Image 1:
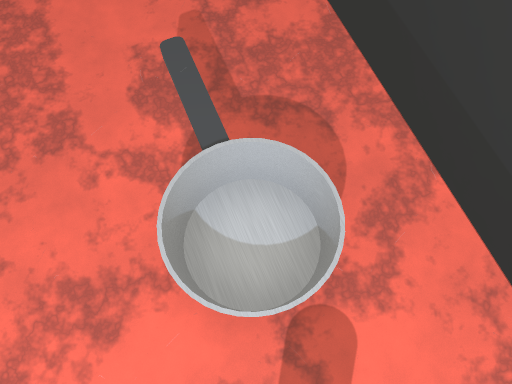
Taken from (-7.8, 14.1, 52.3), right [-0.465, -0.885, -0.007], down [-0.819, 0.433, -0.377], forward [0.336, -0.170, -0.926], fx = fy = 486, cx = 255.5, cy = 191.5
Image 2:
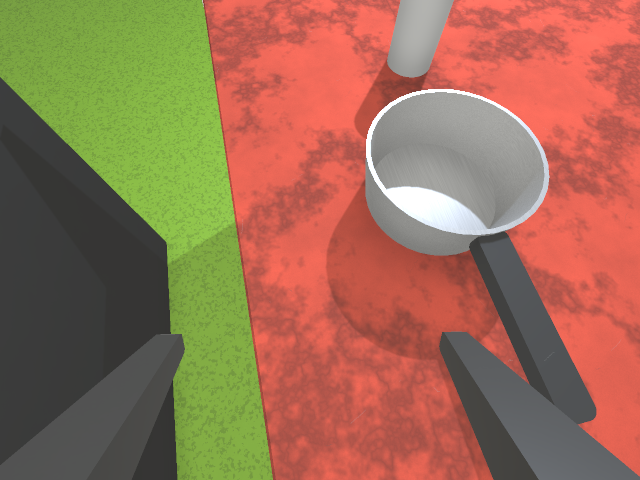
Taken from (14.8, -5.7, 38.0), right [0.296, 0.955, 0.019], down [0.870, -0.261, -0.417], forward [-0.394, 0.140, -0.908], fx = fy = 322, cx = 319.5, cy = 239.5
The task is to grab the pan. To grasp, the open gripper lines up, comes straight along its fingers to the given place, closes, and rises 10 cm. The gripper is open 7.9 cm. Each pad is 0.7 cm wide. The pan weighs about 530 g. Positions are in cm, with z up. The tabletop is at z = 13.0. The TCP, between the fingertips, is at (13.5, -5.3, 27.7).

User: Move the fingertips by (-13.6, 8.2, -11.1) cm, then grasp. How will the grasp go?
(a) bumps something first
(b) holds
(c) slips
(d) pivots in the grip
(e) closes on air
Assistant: d
